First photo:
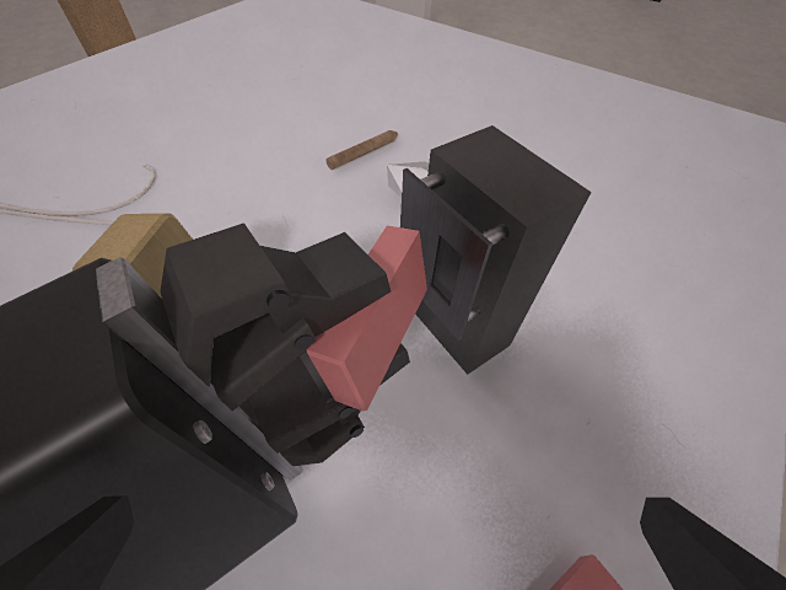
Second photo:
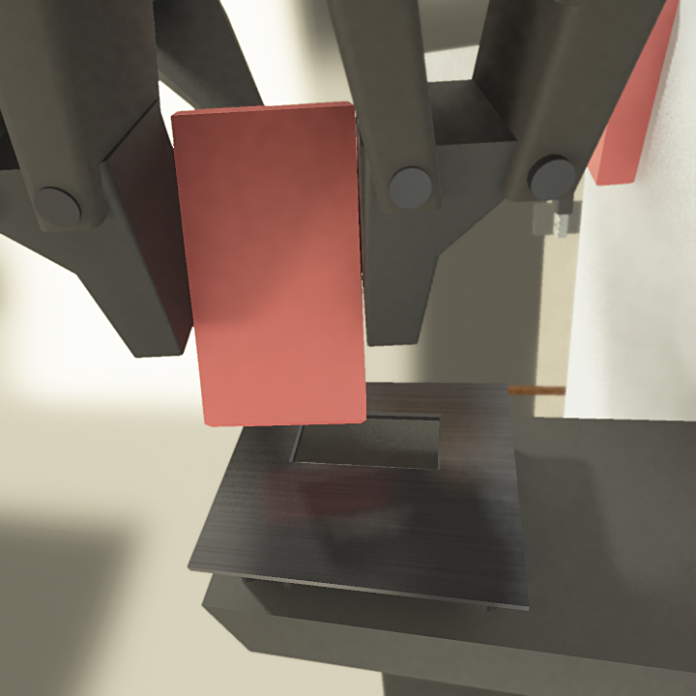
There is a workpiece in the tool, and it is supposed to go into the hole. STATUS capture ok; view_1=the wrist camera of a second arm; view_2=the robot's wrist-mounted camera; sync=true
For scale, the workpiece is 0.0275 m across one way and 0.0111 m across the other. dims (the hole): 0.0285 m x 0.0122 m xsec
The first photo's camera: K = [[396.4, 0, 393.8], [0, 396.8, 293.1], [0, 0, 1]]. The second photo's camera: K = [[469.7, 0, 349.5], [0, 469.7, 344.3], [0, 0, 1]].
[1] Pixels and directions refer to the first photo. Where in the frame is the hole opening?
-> (444,272)
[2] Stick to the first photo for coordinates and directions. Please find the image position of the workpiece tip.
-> (409,257)
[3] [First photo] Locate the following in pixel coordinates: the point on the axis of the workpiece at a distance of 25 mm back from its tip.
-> (377,313)
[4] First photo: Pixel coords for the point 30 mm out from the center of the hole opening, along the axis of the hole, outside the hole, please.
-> (375,309)
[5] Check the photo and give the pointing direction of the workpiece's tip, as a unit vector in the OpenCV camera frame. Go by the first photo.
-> [0.41, -0.73, 0.55]
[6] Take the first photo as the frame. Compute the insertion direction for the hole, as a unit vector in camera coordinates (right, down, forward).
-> [0.82, -0.44, 0.36]
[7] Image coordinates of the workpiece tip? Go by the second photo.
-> (290,415)
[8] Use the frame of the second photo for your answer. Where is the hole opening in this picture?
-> (366,437)
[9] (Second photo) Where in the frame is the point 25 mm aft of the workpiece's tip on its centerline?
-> (280,275)
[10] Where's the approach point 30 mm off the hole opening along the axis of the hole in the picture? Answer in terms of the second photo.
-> (339,324)
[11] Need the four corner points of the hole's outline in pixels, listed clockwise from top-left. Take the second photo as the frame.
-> (305,411), (439,415), (437,468), (291,460)
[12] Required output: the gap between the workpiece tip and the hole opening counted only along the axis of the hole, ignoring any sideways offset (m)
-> 0.013
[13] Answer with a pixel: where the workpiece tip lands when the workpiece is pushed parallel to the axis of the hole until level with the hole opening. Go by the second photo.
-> (306,456)
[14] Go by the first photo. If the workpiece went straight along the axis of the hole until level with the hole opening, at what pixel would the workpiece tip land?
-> (439,242)
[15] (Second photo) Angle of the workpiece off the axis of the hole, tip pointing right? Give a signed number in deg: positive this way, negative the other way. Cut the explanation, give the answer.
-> -13
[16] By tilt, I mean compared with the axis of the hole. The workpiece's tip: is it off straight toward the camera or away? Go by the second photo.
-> Toward, by 29°.
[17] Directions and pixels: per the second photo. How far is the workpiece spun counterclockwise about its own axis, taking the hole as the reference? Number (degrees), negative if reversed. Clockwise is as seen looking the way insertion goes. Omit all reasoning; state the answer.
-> 11
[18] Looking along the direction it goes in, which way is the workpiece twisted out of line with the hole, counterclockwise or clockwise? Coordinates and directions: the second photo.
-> It's twisted 11° counterclockwise out of line.
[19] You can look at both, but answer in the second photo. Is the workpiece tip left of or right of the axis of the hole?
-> left
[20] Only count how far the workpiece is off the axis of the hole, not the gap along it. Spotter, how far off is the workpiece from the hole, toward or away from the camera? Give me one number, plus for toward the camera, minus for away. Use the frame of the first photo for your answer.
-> +7 mm
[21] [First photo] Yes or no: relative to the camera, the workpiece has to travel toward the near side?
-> No
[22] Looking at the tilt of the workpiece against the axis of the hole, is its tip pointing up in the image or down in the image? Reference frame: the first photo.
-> up
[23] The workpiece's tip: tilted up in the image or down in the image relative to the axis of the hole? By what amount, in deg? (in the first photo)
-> 26° up
